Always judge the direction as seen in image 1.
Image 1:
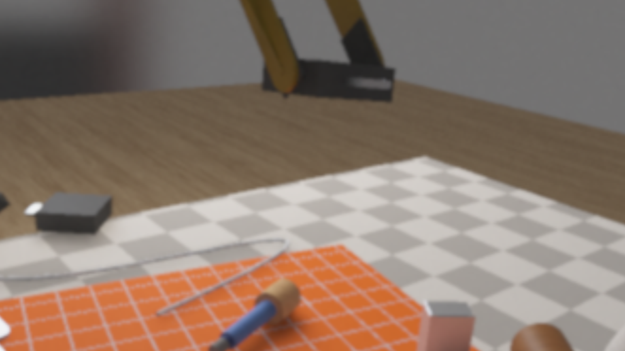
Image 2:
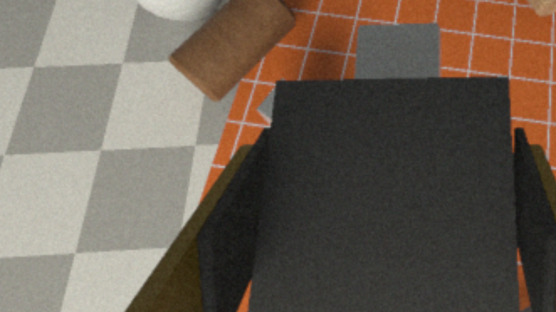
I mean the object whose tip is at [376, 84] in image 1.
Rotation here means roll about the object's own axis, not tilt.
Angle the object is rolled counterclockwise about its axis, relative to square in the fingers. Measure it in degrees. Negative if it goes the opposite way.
-7

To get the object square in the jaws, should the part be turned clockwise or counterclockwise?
counterclockwise
